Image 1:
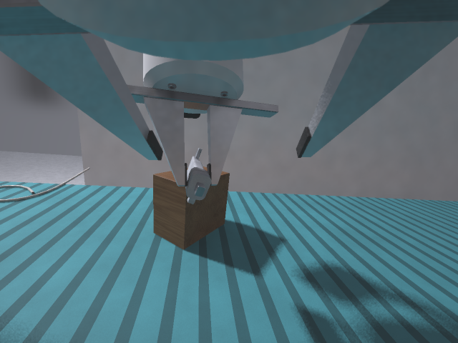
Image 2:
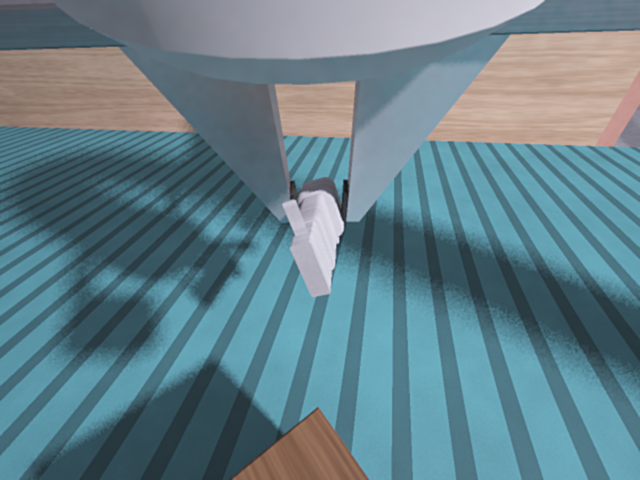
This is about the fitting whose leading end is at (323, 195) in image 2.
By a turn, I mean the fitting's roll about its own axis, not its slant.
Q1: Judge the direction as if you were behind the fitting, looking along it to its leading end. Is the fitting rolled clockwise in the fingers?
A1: No
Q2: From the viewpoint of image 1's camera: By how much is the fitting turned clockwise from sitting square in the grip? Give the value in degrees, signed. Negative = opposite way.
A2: 17
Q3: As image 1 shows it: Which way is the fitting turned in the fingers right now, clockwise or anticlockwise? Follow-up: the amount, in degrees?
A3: Clockwise, 17 degrees
